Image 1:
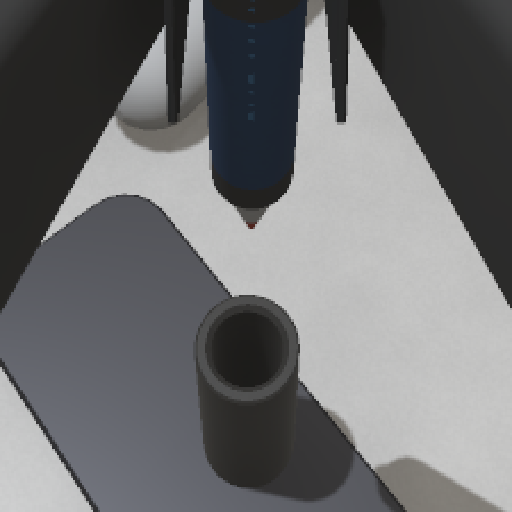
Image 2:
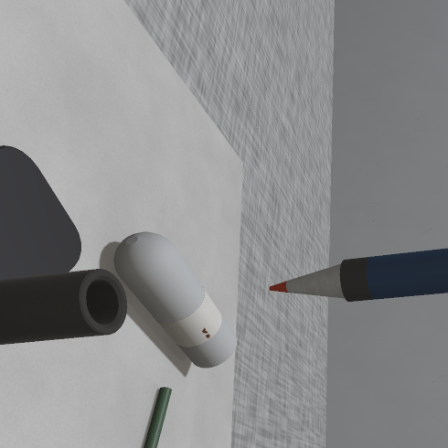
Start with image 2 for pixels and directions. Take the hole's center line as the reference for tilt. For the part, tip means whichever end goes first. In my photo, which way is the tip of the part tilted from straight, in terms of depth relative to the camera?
Away from the camera
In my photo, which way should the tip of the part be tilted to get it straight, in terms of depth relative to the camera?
Toward the camera
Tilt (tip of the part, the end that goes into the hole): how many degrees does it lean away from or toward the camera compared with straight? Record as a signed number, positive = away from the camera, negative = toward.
6.1°
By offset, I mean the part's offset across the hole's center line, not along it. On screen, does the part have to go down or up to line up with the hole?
Up
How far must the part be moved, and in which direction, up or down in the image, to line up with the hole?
0.8 mm up
